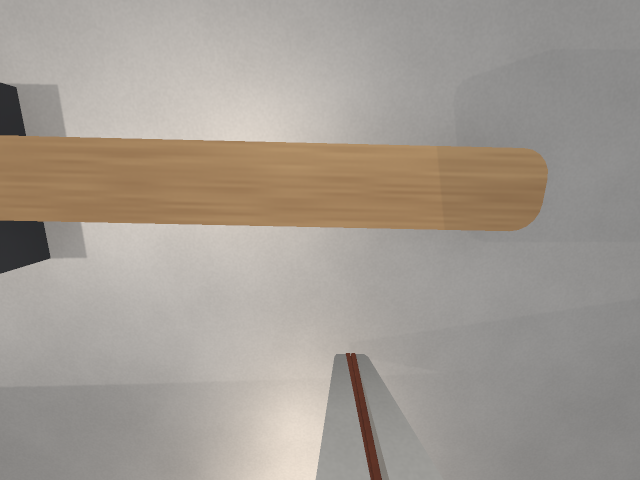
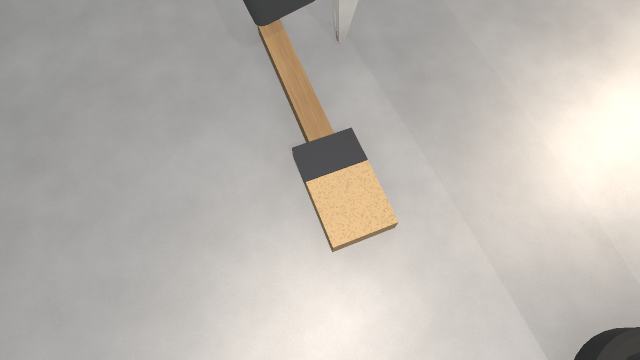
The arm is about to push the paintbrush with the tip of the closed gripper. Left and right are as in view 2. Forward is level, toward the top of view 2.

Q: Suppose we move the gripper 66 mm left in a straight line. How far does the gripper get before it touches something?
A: About 40 mm
